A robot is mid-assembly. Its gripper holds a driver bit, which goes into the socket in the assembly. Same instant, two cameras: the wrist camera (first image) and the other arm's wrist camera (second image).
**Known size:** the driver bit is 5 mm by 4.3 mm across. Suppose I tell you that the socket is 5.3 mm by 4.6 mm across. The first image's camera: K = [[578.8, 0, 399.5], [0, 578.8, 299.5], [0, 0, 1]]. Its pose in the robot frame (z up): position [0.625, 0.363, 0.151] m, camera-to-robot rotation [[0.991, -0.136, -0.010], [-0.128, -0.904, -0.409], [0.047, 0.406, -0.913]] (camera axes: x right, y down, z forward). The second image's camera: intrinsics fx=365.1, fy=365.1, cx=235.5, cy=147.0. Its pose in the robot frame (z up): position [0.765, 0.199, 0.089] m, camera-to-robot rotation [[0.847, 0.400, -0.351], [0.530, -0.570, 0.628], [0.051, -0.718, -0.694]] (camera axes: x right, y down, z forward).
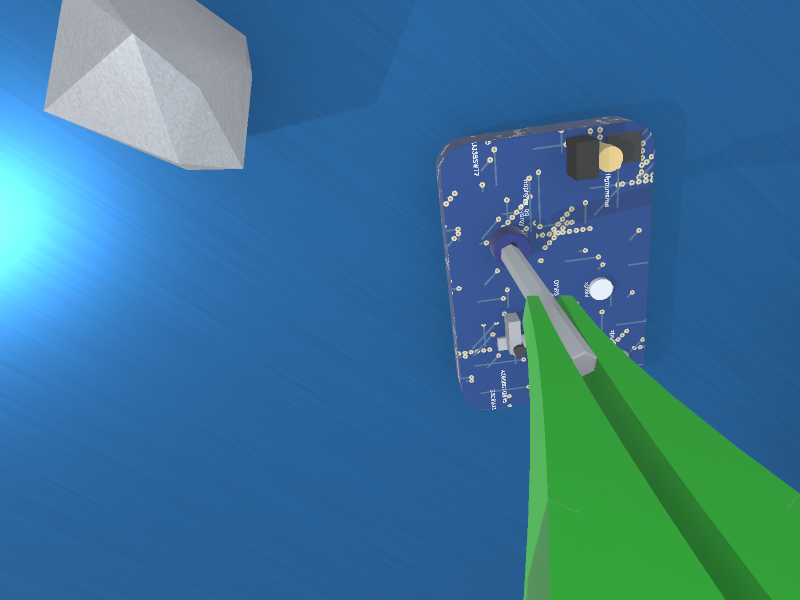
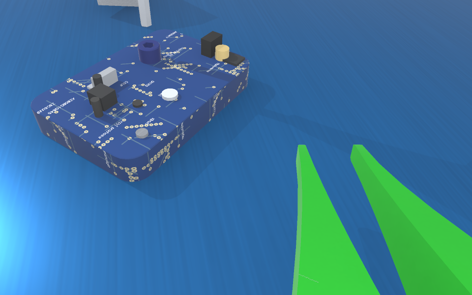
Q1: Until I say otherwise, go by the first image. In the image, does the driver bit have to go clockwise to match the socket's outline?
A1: No.
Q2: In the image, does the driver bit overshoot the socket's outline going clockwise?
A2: Yes.
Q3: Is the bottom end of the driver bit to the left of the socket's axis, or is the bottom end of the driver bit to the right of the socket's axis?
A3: Left
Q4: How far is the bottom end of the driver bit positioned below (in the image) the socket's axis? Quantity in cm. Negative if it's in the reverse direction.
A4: -0.22
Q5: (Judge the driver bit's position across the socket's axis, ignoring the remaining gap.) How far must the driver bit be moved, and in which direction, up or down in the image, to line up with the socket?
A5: 2.2 mm down
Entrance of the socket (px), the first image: (513, 251)
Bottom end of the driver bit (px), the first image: (509, 253)
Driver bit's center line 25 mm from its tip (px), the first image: (535, 292)
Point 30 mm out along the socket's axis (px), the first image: (544, 296)
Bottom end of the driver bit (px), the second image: (146, 24)
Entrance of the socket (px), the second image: (148, 44)
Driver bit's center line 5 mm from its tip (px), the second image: (144, 13)
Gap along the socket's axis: 0.76 cm
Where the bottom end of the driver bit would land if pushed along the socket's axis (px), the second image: (148, 40)
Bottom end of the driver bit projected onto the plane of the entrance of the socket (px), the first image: (503, 243)
